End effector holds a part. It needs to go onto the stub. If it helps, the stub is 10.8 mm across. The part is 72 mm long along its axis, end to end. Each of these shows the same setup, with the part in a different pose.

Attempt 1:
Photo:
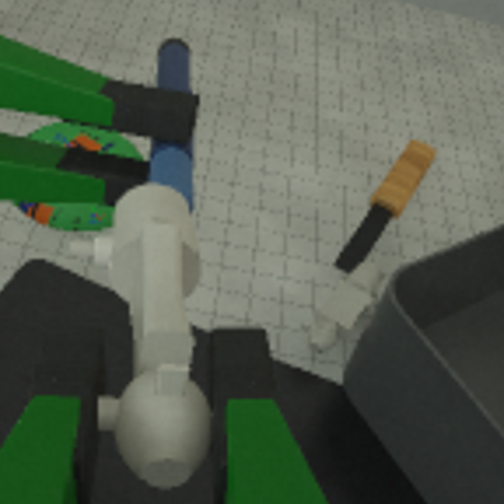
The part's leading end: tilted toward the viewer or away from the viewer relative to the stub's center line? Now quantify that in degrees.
4 degrees toward
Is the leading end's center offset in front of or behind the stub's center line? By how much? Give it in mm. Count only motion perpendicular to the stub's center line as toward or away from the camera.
1 mm in front
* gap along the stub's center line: 5 mm

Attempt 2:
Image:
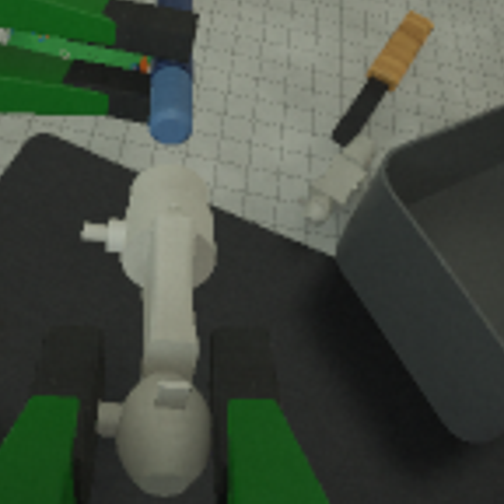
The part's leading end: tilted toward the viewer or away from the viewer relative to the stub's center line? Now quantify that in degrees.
0 degrees
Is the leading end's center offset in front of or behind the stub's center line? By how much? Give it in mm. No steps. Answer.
0 mm
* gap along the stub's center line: 24 mm

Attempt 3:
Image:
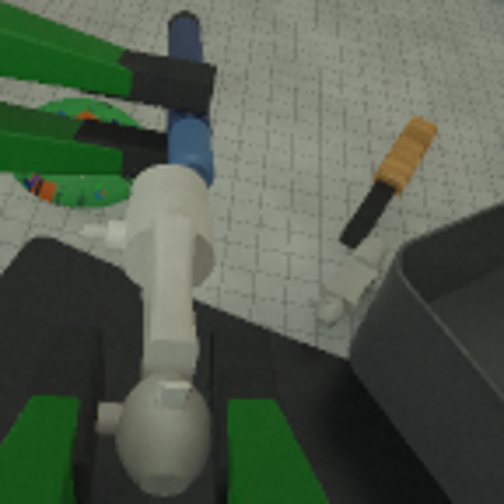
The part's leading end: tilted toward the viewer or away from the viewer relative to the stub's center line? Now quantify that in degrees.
10 degrees toward
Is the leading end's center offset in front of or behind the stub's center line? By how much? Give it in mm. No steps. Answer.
1 mm in front
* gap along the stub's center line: 9 mm

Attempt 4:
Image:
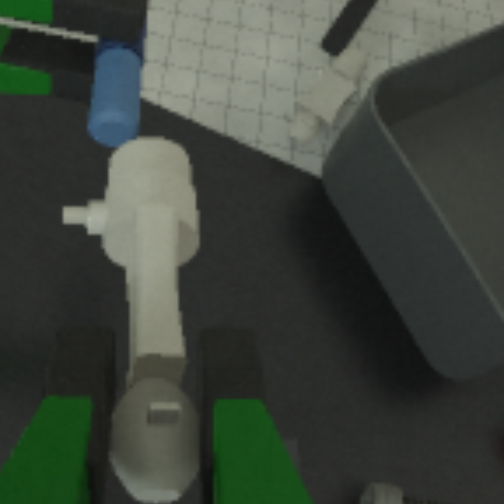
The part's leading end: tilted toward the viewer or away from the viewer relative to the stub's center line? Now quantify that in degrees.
0 degrees
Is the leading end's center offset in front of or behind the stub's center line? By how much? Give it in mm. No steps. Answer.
3 mm behind
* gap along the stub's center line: 5 mm

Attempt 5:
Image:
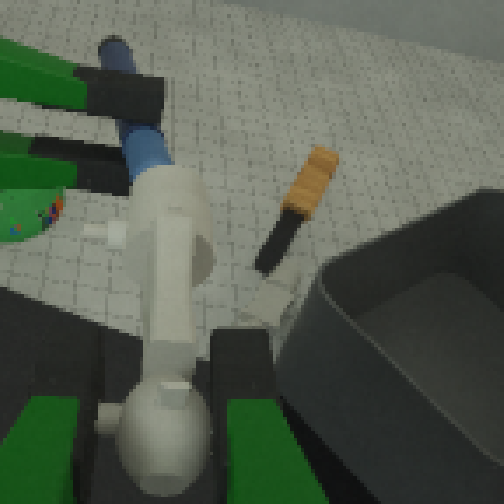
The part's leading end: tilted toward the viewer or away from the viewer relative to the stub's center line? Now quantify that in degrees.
11 degrees toward
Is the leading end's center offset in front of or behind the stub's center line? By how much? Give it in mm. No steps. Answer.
2 mm in front
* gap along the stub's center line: 13 mm

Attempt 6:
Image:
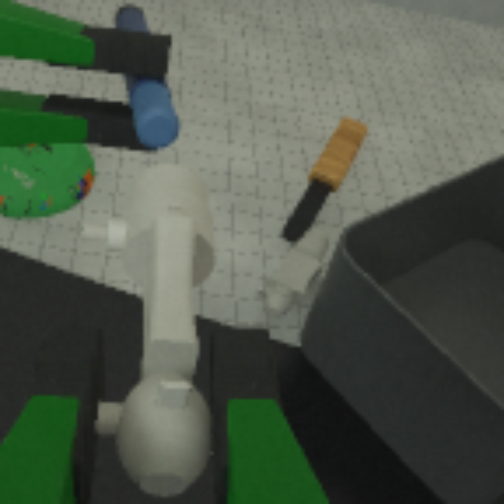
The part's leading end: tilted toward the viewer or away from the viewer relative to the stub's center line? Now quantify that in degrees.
11 degrees toward
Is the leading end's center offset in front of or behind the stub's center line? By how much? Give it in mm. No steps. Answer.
5 mm behind
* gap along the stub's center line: 25 mm

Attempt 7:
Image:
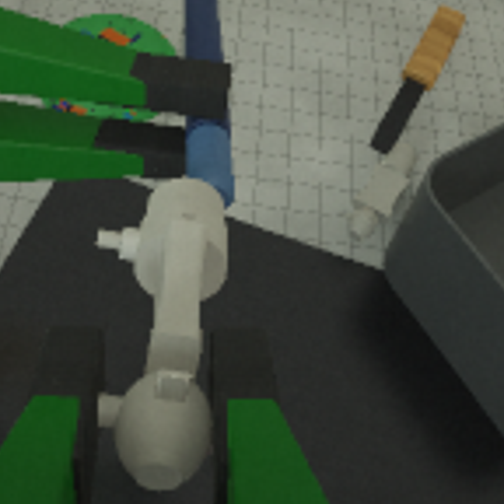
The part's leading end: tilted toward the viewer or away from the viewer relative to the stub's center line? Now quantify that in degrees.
6 degrees away
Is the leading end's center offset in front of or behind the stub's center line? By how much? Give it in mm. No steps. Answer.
3 mm in front
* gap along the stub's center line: 6 mm

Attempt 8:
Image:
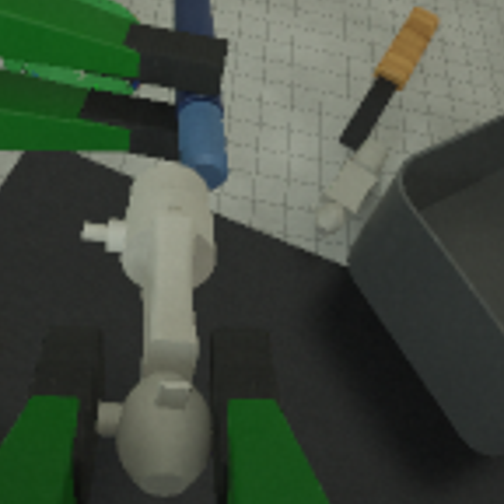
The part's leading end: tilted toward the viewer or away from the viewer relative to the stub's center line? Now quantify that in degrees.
1 degree away
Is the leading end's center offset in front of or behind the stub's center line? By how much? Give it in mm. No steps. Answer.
1 mm behind
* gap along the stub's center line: 4 mm
